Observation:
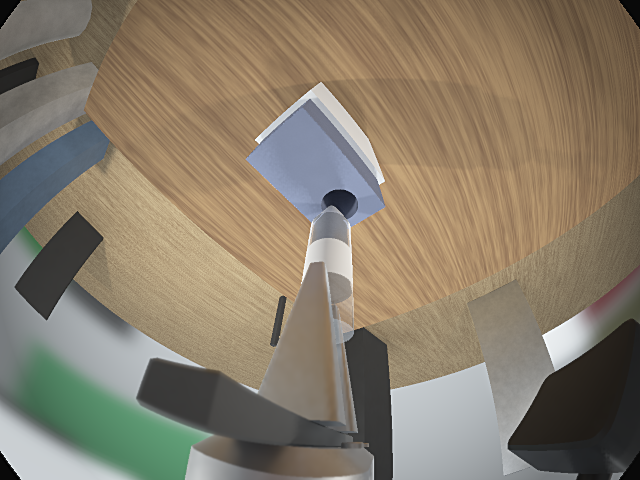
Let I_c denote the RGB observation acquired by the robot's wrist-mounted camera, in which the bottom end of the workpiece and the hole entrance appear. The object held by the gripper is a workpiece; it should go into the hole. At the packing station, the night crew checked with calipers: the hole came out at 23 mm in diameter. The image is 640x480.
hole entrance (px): (339, 205)
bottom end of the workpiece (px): (331, 209)
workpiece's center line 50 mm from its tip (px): (328, 270)
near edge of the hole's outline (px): (340, 189)
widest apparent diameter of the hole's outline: 37 px
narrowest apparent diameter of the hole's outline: 31 px
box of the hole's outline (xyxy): [321, 189, 358, 220]
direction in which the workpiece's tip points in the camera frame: [0.07, -0.64, 0.77]
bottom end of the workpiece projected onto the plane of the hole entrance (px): (331, 206)
